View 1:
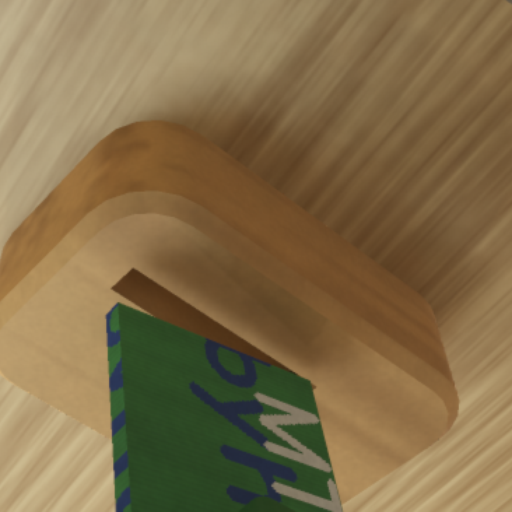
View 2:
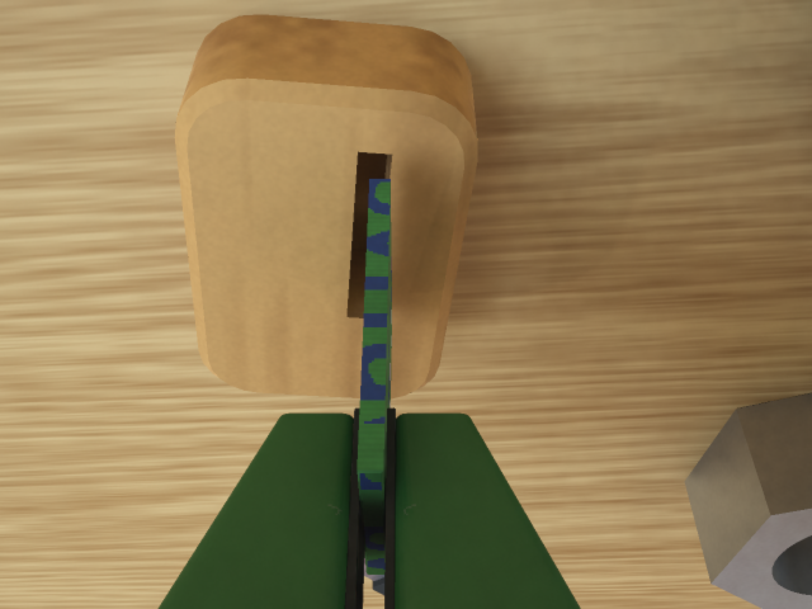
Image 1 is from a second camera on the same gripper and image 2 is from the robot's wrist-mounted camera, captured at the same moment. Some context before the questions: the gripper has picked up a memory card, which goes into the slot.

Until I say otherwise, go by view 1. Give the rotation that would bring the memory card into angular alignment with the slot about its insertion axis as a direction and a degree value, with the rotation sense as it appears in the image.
clockwise 5 deg

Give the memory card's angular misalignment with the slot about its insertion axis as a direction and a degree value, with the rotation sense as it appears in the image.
anticlockwise 5 deg

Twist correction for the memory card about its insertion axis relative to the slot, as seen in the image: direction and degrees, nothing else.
clockwise 5°

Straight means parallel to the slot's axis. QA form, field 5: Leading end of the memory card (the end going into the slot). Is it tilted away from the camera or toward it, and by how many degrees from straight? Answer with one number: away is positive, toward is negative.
-5°

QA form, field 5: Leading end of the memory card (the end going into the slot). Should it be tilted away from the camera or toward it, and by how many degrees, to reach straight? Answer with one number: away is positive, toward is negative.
5°

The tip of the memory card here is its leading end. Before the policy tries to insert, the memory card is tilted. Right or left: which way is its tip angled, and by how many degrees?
Left, 6 degrees

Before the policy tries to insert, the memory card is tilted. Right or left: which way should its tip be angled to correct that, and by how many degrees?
Right, 6 degrees

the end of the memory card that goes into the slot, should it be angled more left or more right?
right

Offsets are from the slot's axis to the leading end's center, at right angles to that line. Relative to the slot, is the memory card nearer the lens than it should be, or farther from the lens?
Nearer
